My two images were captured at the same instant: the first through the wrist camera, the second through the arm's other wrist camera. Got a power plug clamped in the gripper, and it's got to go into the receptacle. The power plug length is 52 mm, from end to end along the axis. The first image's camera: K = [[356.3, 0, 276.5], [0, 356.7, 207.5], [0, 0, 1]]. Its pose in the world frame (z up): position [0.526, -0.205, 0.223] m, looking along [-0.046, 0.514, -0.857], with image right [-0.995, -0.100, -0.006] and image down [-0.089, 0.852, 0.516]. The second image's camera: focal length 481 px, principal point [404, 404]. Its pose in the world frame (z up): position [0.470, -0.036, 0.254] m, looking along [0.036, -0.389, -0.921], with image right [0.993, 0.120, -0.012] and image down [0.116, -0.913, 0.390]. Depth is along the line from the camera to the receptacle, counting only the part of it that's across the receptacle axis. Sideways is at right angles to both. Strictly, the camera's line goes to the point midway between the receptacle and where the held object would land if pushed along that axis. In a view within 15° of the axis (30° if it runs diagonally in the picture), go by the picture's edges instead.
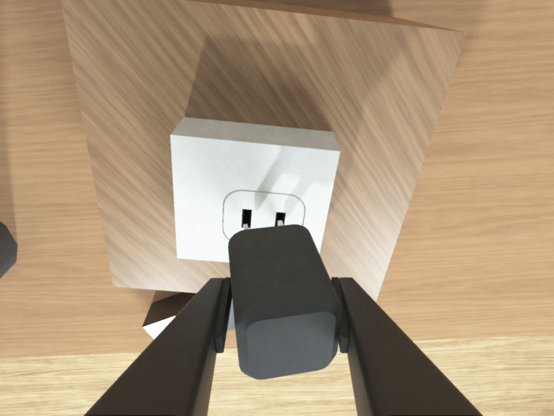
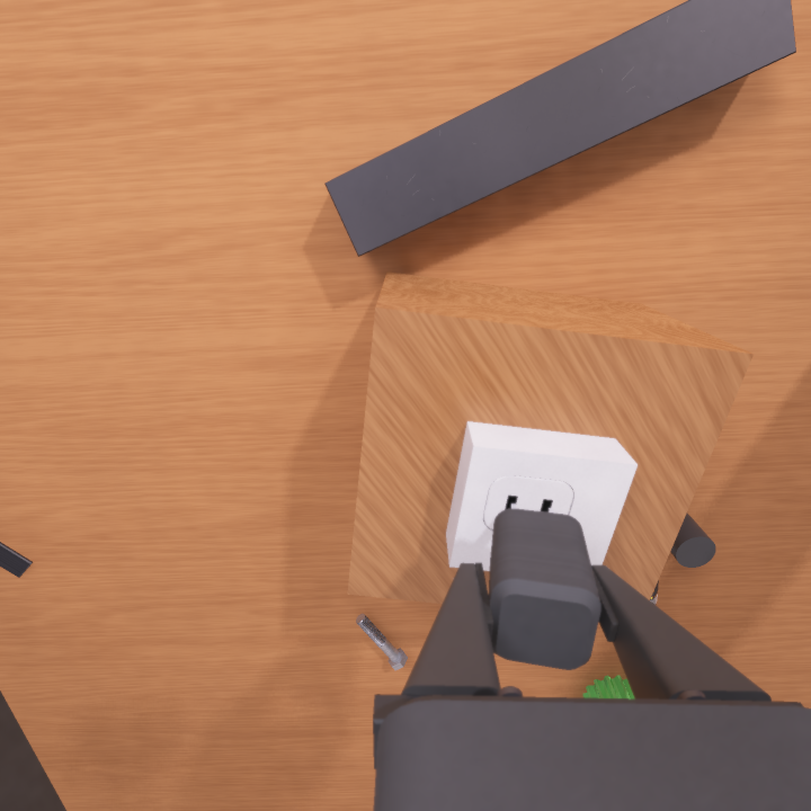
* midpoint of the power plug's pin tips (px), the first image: [262, 228]
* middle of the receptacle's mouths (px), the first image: [263, 220]
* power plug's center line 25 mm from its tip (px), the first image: [273, 274]
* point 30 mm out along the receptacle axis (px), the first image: [259, 273]
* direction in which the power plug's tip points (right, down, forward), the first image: [-0.17, -0.52, 0.84]
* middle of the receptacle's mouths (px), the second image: [528, 507]
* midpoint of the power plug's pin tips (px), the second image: [531, 513]
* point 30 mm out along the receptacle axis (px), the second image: [550, 565]
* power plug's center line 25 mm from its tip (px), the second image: [535, 561]
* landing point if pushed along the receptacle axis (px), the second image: [528, 505]
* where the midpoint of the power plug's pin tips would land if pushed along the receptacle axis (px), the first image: [263, 221]
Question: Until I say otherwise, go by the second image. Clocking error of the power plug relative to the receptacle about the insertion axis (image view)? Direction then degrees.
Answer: CCW 6 deg
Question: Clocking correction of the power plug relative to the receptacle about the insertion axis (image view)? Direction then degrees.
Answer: CW 6 deg
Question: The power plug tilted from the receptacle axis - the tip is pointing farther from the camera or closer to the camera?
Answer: farther
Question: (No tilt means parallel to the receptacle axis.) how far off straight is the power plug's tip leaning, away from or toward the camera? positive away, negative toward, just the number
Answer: +5°
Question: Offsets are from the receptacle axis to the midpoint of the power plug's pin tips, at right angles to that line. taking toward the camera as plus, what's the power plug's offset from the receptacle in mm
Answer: +0.7 mm
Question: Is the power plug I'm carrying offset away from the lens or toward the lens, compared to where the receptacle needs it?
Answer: It's offset toward the lens.
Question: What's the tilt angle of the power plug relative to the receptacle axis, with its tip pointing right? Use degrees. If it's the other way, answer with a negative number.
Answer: 9
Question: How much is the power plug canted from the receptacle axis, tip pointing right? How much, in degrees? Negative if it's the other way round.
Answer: 9
